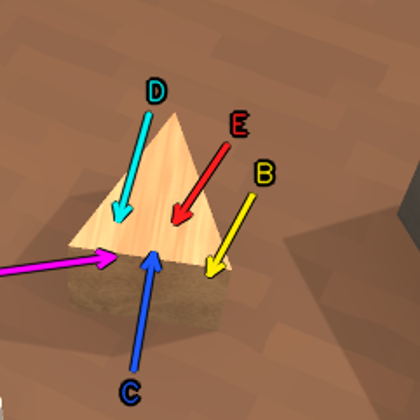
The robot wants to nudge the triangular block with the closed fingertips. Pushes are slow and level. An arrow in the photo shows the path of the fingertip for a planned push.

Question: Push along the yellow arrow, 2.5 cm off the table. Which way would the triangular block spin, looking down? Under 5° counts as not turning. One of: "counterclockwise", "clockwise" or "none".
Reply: clockwise

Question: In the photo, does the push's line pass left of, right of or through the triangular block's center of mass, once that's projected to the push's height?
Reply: Right of it

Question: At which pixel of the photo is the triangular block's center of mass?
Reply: [154, 239]

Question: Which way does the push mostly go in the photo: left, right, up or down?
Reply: down

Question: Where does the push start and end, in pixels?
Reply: From [252, 195] to [209, 274]
